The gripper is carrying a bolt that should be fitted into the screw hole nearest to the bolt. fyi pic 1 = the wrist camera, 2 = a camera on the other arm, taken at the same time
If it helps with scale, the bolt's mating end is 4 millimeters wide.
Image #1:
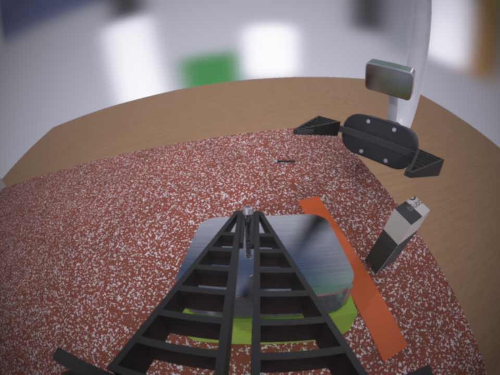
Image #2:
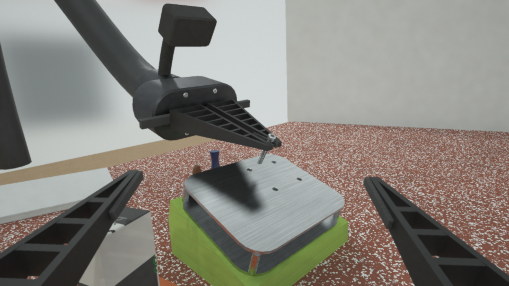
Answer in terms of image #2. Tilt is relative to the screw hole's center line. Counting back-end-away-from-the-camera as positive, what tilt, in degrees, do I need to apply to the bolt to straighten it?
11 degrees

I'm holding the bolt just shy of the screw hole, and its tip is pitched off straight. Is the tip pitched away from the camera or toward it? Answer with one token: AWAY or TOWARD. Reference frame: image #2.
AWAY

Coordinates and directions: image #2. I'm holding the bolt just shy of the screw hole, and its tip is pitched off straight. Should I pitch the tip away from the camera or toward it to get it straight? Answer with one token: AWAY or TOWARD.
TOWARD

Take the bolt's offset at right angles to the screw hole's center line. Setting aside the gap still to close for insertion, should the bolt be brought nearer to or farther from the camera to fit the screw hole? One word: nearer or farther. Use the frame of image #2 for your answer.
farther

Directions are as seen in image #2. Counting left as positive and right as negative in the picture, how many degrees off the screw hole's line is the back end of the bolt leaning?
-10°

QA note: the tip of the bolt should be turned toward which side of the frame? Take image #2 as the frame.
Right

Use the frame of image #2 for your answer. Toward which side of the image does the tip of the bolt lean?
Left

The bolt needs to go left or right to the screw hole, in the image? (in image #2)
Left

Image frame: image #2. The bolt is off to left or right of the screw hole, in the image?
Right

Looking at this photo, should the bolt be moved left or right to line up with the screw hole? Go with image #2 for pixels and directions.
It should be moved left.
